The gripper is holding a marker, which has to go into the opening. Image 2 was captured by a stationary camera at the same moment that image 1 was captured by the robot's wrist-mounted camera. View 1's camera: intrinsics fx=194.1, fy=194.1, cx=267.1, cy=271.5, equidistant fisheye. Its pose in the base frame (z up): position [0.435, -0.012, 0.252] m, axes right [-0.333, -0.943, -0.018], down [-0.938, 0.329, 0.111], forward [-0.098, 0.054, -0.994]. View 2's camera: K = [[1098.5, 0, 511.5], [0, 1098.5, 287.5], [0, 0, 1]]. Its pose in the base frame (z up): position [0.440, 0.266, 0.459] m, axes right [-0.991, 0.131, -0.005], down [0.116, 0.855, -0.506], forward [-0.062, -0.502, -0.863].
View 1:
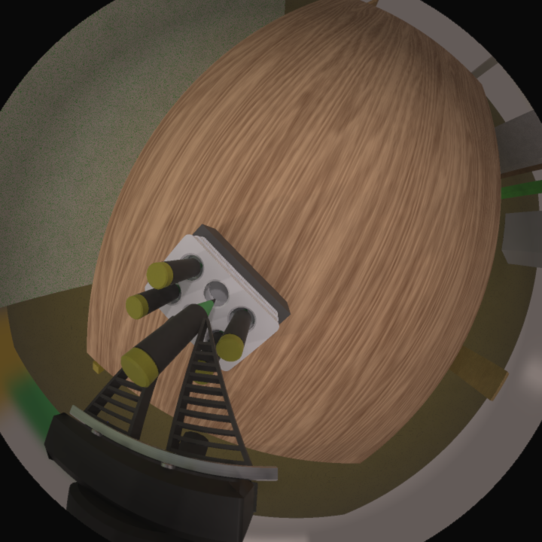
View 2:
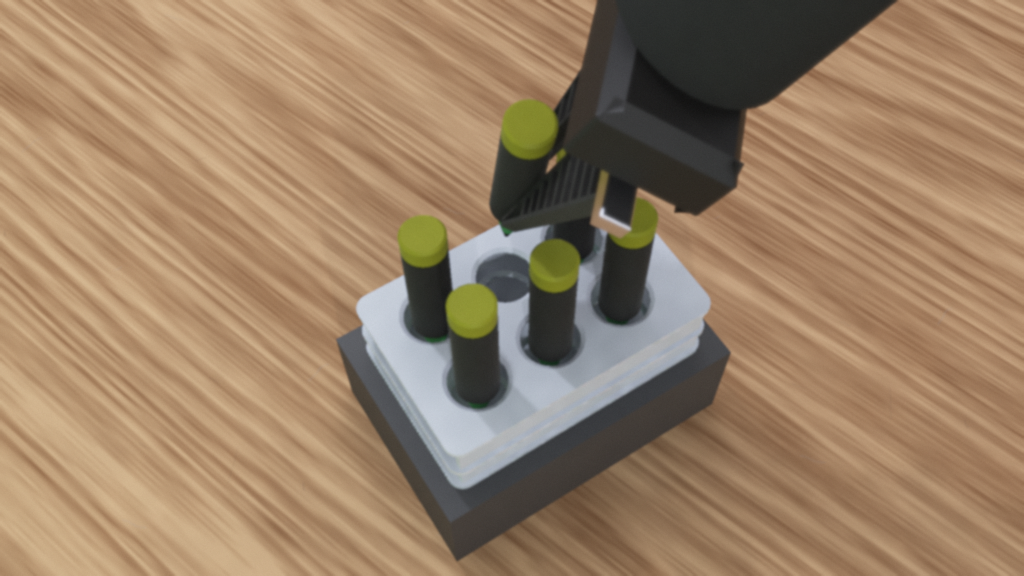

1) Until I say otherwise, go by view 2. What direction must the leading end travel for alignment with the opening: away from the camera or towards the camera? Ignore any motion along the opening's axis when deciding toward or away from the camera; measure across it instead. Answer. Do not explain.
Towards

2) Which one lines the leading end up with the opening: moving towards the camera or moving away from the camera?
Towards

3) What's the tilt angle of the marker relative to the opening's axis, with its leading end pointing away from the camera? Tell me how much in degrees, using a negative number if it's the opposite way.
11

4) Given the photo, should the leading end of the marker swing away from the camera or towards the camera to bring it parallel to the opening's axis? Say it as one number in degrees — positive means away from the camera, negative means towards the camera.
-11

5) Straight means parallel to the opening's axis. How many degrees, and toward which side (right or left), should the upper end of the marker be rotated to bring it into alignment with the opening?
5° to the left

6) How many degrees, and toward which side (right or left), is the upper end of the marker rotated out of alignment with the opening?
5° to the right

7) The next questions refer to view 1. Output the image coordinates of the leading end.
[214, 299]

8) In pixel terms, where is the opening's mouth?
[215, 294]

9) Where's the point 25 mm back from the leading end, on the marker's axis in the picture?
[199, 313]

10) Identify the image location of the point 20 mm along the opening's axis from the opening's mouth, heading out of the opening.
[208, 299]

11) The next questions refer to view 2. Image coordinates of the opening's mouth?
[504, 275]

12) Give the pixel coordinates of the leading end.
[506, 235]

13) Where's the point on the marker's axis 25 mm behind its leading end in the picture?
[512, 208]

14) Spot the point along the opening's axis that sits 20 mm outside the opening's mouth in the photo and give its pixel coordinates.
[504, 248]

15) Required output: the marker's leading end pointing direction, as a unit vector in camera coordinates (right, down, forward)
[-0.09, 0.34, 0.94]

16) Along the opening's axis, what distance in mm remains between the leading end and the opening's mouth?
21 mm

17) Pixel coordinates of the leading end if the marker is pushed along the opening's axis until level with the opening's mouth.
[506, 264]

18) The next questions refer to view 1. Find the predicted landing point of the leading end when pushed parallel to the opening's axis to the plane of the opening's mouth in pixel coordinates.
[221, 293]

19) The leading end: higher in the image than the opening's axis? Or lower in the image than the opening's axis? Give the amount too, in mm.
0 mm
